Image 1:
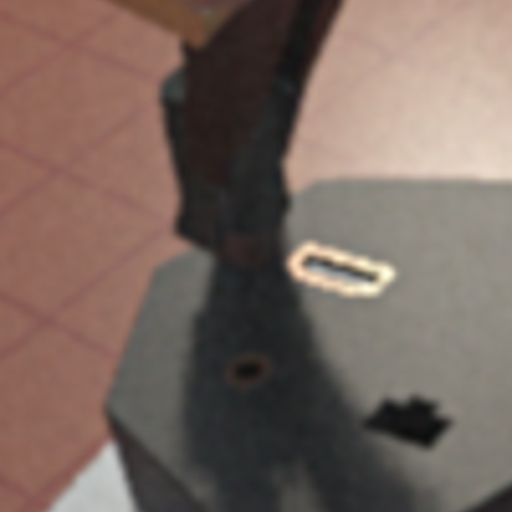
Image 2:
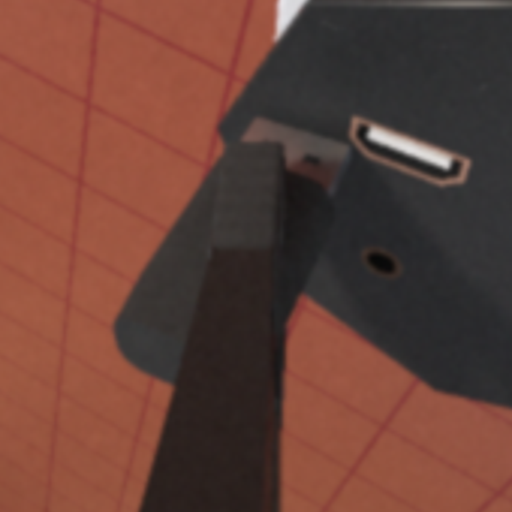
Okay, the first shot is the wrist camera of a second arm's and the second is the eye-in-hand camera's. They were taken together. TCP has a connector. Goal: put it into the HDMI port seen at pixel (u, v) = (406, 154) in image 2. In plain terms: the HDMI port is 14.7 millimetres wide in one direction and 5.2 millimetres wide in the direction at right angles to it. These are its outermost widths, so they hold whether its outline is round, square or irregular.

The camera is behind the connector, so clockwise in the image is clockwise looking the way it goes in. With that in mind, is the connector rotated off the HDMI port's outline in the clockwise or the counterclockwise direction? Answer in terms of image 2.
It's rotated off in the counterclockwise direction.
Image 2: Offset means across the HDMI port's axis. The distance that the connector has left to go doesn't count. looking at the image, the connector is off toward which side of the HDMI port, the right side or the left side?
the left side
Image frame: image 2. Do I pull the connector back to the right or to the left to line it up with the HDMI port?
right
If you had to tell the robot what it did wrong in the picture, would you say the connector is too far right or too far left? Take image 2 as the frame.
I'd say it's too far left.
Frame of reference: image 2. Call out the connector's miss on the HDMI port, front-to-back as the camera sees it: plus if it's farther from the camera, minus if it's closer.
+6.5 mm
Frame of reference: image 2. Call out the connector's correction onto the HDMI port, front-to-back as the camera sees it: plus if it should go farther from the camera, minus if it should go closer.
-6.5 mm
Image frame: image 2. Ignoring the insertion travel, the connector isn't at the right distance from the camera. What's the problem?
It's too far from the camera.
